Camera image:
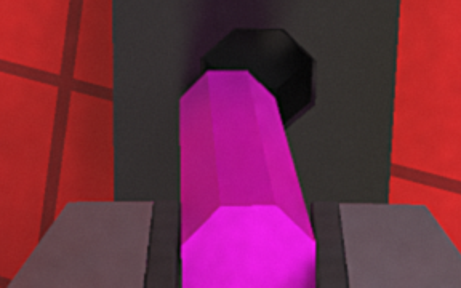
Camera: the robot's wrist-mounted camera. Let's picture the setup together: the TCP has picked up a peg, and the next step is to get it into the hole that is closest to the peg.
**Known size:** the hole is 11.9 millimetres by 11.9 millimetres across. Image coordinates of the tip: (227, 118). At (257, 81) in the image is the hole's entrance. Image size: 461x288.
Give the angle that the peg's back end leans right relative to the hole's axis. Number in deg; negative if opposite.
3
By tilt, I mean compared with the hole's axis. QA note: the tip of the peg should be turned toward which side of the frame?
Right
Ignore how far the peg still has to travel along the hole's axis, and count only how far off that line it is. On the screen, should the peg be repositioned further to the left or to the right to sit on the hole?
It should be repositioned further to the right.
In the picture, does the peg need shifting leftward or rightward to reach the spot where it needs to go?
It needs shifting rightward.
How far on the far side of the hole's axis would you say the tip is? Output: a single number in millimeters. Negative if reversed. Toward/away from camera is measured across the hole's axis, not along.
4
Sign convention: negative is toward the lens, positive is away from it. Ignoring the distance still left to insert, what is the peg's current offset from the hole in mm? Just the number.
4
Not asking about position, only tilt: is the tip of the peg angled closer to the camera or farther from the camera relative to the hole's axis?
farther
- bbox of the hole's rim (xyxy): [203, 31, 313, 130]
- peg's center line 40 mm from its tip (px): (248, 269)
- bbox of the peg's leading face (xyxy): [179, 70, 274, 165]
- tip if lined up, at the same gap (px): (258, 88)
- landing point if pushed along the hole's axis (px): (227, 111)
